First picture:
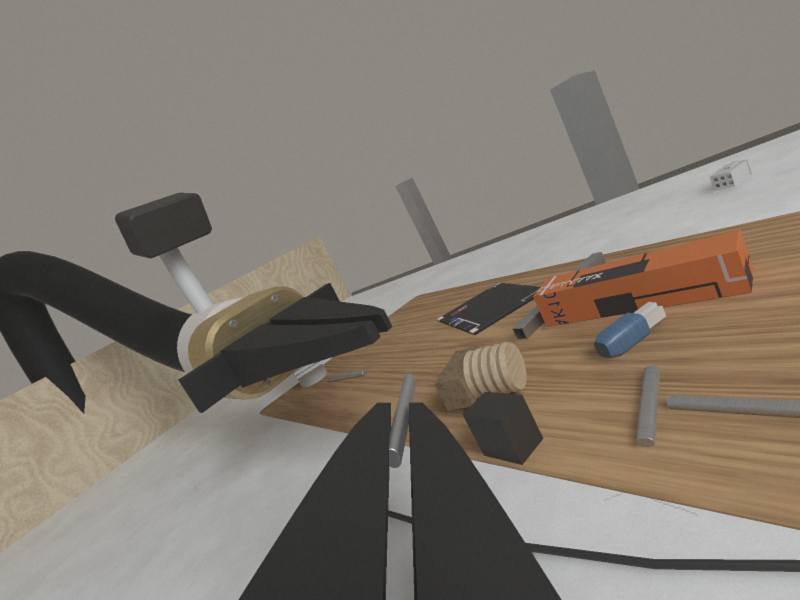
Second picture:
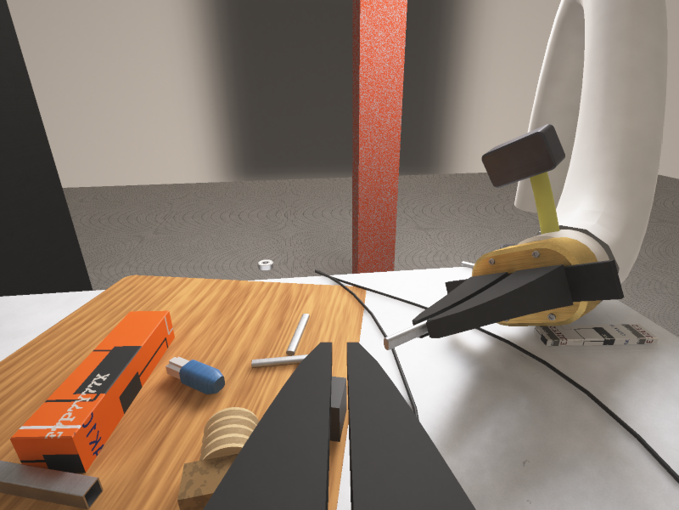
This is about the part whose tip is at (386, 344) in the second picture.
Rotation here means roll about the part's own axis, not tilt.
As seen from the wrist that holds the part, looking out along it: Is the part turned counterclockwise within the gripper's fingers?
Yes

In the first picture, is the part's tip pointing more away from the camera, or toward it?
Away

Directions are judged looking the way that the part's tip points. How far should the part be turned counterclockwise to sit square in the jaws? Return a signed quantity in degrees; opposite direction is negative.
-19

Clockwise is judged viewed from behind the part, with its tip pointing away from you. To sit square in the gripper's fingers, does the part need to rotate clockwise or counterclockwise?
Clockwise

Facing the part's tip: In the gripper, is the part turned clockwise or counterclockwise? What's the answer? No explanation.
Clockwise
